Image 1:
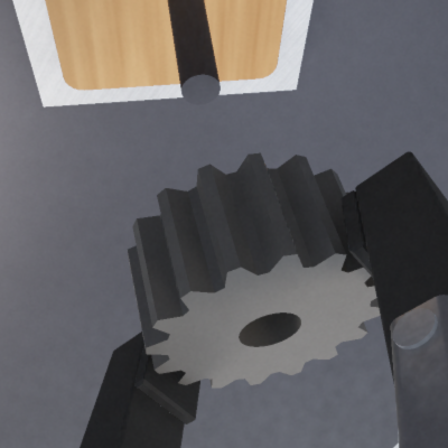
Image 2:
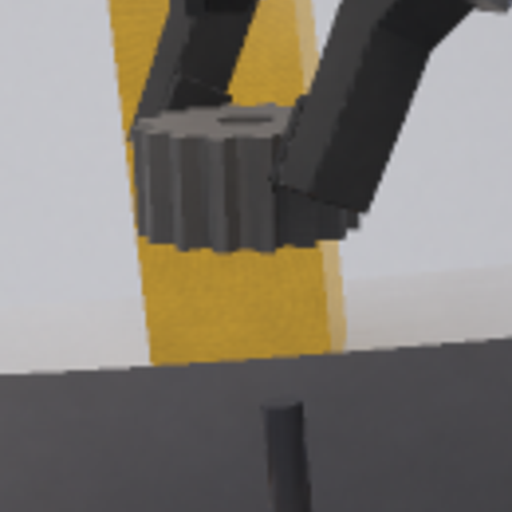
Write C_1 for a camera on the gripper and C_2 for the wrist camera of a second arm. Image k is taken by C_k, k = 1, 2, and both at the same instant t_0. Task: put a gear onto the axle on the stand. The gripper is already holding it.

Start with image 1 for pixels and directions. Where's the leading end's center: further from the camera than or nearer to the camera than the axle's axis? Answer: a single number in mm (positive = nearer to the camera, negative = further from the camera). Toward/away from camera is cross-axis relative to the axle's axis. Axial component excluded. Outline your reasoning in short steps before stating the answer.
Image 1: leading end at [241, 237], axle at [200, 90]
Image 2: leading end at [249, 226], axle at [281, 402]
Let g be the gap along the axis, d the offset away from image 1's camera, and s the offset to the right in image 1
s ≈ 2.6 mm
In image 1 it looks 24.8 mm out along the axis: 0.71 g + 0.71 d - 0.01 s = 24.8
In image 2 it looks -2.5 mm across the axis (right is positive): -1.0 d - 0.04 s = -2.5
Solving: g = 32.6 mm, d = 2.4 mm
=> -2.4

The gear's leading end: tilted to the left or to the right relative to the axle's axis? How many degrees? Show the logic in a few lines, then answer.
Leading end at [241, 237]
10 mm back along its center line: [256, 284]
If it were straight, that would be at [250, 288]
The difference has a component of 5.8 px to the right
At about 6.08 px/mm, that's 5.8 / 6.08 = 1.0 mm
Its tail end leans asin(1.0 / 10) = 6° that way, so its leading end points to the left
=> left, 6°

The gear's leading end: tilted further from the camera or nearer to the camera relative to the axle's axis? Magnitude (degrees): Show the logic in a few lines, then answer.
If it were straight, the gear would be seen about 58° from end-on
It's seen about 54° from end-on
Its tail end leans 58 - 54 = 4° nearer to the camera, so its leading end points further from the camera
=> further, 4°

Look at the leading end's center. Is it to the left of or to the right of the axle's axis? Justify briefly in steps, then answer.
Leading end at [241, 237], axle at [200, 90]
Gap along the axis ≈ 32.7 mm
Pushed straight on, it lands at [215, 96]
Its miss has a component of 13.3 px to the right
Scale that way ≈ 5.18 px/mm
Offset = 13.3 / 5.18 = 2.6 mm
=> right
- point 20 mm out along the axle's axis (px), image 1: [215, 172]
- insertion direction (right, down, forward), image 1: [-0.15, -0.88, 0.44]
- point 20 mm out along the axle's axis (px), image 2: [270, 293]
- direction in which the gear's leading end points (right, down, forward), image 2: [0.05, 0.98, 0.18]
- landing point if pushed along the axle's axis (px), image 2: [268, 407]

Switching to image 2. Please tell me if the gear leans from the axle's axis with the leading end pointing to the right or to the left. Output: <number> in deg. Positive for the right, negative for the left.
-4

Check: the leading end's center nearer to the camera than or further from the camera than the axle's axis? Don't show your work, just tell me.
nearer

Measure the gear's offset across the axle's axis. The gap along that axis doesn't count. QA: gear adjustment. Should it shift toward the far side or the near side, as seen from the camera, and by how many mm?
Far side, 2.4 mm
